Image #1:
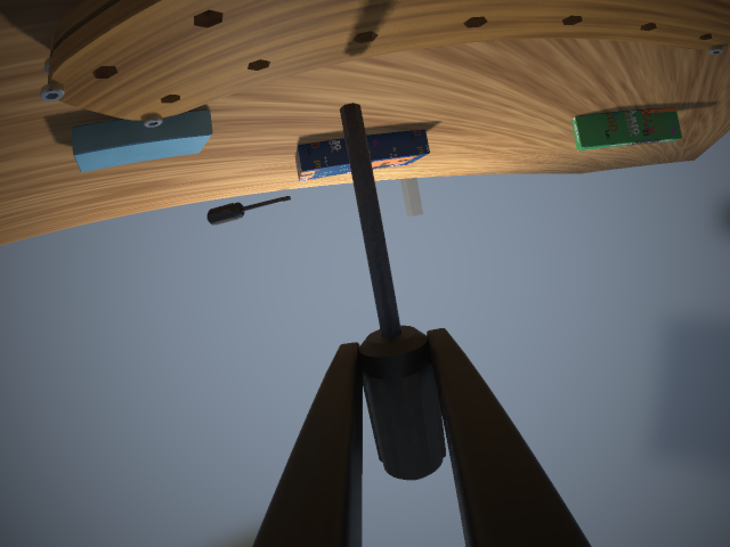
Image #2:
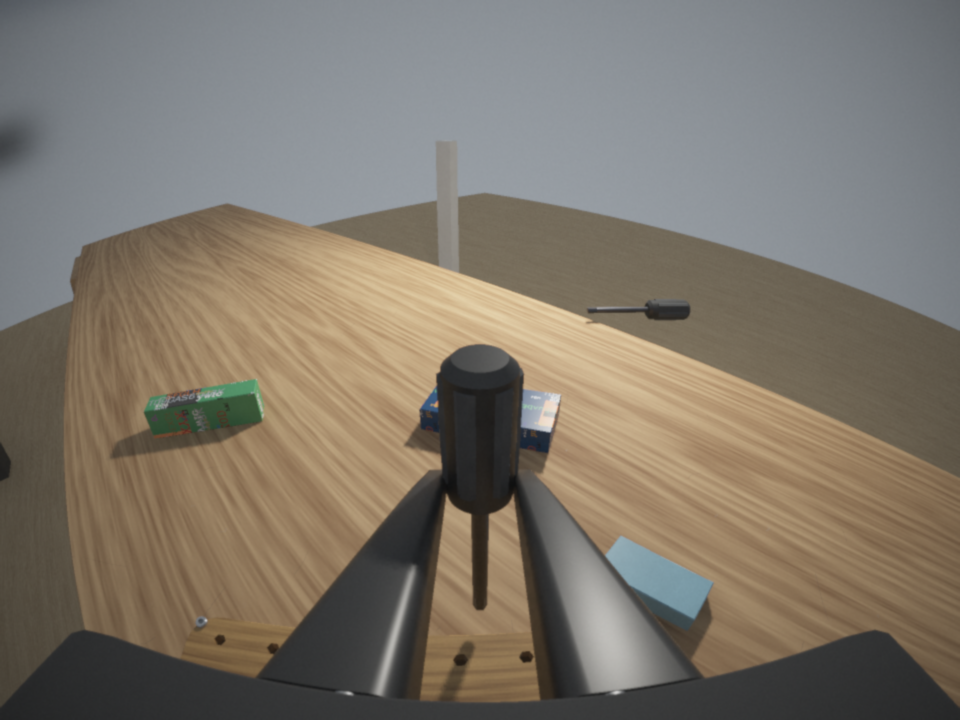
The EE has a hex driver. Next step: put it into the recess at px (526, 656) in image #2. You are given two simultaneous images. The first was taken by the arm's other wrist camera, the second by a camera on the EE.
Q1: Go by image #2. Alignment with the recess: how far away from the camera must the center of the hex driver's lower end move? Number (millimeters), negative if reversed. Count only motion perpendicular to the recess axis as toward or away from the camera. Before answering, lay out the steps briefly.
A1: Image #2: leading end at (480, 605), recess at (526, 656)
Image #1: leading end at (349, 105), recess at (258, 65)
Let g be the gap along the axis, d the offset away from image #2's camera, and s the offset to the right in image #2
s ≈ -21.5 mm
In image #2 it looks 19.1 mm out along the axis: 0.42 g + 0.9 d + 0.11 s = 19.1
In image #1 it looks 15.7 mm out along the axis: 0.89 g + 0.45 d + 0.09 s = 15.7
Solving: g = 10.2 mm, d = 19.1 mm
Final answer: -19.1
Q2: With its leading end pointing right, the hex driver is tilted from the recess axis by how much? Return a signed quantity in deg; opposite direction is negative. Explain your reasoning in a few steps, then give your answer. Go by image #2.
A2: Leading end at (480, 605)
50 mm back along its center line: (480, 534)
If it were straight, that would be at (480, 534)
The difference has a component of 0.0 px left
At about 2.82 px/mm, that's 0.0 / 2.82 = 0.0 mm
Its rear end leans asin(0.0 / 50) = 0° that way
Final answer: 0
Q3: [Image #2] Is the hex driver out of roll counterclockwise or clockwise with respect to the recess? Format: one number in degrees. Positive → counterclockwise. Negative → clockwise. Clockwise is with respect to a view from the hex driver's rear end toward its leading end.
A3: -2
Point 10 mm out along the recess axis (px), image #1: (263, 99)
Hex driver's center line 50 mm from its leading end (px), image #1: (380, 270)
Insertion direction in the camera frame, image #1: [-0.18, -0.97, -0.14]
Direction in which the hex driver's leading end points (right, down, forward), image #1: [-0.18, -0.97, -0.14]
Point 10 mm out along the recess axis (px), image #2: (528, 647)
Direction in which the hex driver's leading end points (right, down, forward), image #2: [0.00, 0.87, 0.49]
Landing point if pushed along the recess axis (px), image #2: (480, 616)
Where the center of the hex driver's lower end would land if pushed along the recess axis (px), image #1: (343, 75)
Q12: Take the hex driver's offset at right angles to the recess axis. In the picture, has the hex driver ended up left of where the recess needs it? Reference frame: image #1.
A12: No
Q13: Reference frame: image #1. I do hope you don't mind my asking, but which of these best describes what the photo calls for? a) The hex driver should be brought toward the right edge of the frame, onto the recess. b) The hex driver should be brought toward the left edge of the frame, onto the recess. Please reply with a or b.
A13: b
